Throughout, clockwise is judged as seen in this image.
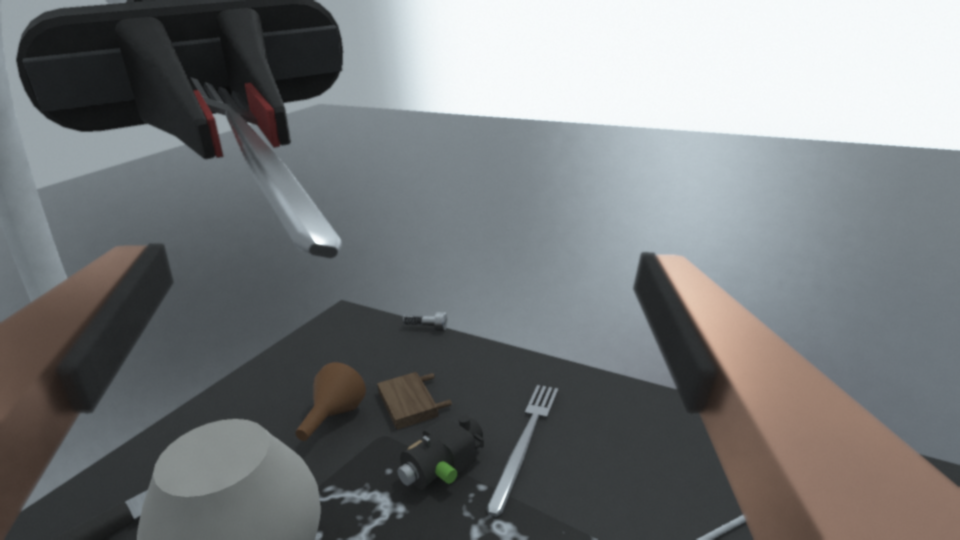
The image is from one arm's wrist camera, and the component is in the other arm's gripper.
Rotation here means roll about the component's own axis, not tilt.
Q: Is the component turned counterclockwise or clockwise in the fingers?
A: clockwise

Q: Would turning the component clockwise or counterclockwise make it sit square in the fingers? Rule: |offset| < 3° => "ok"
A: counterclockwise
